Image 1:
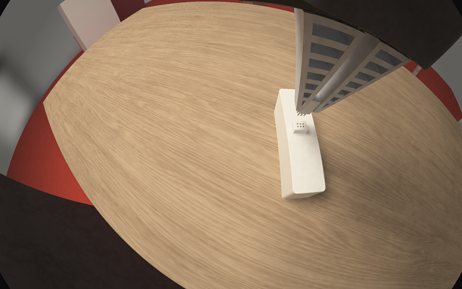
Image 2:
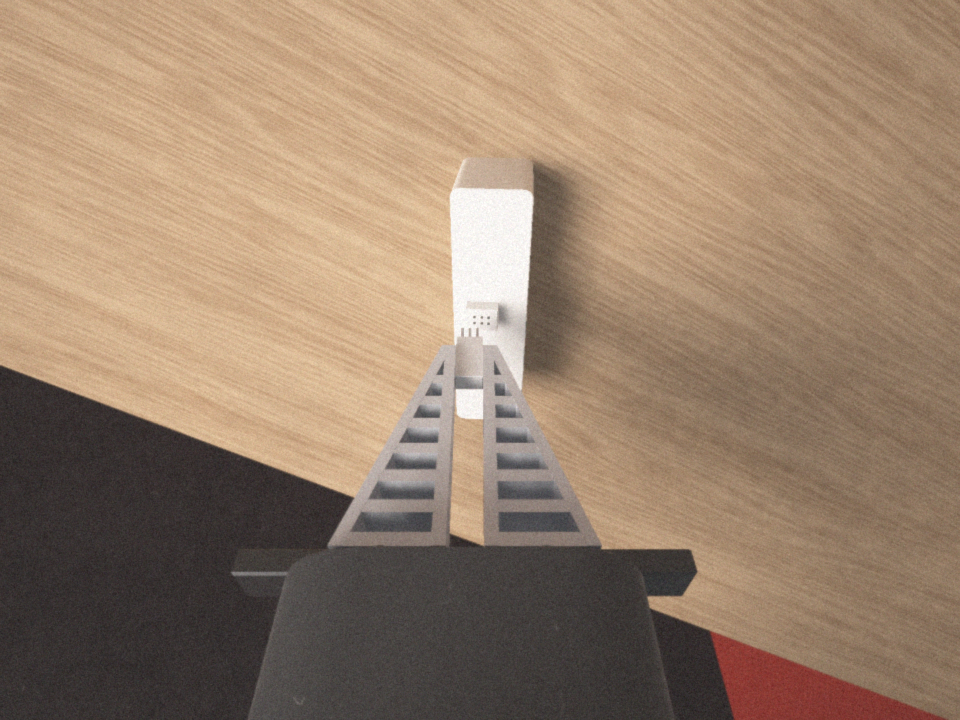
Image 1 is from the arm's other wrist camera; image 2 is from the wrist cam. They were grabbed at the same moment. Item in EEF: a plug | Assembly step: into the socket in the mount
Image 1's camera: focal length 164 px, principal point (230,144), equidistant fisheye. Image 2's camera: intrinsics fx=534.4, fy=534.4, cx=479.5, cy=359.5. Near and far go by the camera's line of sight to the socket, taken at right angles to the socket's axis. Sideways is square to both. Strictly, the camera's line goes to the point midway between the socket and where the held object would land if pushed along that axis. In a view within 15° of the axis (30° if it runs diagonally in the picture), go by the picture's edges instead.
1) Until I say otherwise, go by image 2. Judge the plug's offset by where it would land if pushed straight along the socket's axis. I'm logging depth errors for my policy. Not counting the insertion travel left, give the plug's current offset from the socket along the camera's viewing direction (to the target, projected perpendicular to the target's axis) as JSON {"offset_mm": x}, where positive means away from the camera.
{"offset_mm": -2}

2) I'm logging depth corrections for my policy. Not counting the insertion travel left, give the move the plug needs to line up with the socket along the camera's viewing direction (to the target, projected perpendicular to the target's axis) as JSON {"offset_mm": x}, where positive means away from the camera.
{"offset_mm": 2}

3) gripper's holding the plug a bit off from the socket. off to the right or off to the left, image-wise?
to the left

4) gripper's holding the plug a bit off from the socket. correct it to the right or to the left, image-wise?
to the right

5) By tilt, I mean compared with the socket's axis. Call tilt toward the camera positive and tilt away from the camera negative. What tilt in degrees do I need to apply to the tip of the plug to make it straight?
-8°

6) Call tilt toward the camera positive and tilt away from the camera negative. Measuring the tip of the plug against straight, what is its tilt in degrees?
+8°

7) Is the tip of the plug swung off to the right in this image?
No.
